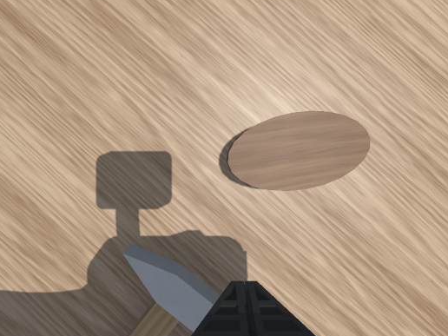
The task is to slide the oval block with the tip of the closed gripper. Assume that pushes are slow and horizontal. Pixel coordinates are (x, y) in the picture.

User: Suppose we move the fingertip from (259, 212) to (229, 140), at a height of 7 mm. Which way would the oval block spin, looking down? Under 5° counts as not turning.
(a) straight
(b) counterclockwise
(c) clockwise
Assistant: c
